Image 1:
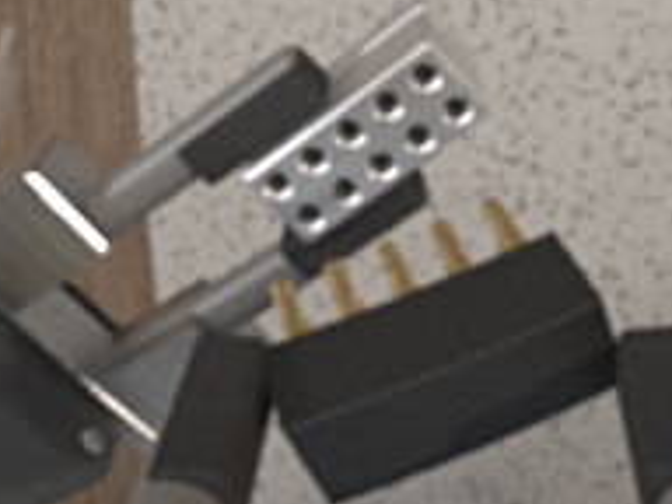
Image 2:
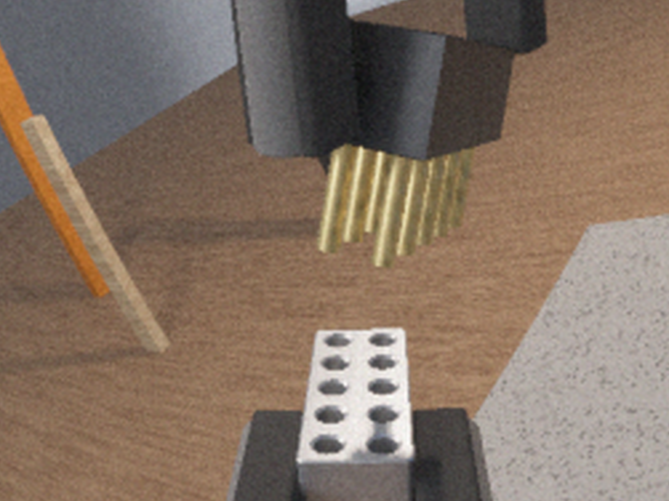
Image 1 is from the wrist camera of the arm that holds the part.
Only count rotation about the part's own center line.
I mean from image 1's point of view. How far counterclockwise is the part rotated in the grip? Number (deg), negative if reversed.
14.2
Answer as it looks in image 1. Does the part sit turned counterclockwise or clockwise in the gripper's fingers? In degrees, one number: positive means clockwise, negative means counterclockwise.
-14.2
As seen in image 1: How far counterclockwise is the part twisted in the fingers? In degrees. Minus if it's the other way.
14.2
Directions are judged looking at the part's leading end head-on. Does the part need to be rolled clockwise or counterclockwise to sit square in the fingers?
Counterclockwise
